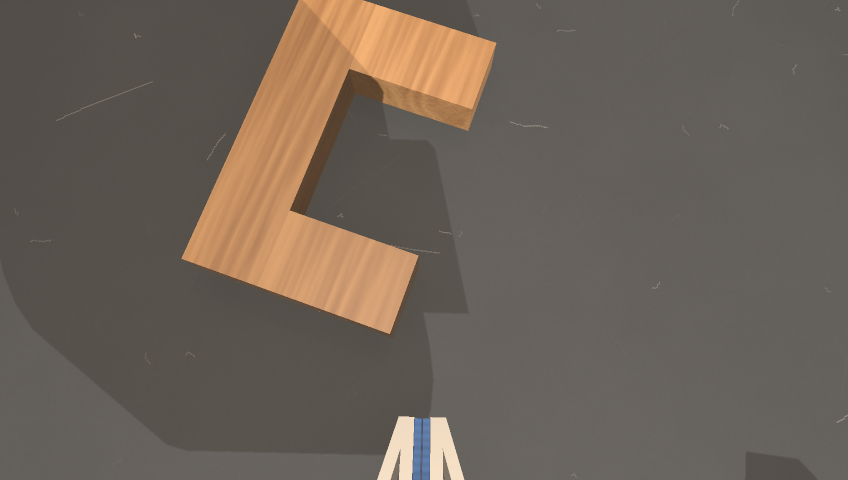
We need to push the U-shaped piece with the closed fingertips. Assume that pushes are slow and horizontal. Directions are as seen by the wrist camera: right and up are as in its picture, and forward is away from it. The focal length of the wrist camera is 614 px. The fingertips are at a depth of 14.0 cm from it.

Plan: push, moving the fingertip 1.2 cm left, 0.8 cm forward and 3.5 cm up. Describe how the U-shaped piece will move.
It slides along with almost no turn.

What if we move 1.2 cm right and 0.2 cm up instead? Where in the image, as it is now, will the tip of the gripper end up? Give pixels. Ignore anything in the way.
(475, 417)

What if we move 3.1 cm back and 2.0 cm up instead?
(421, 366)
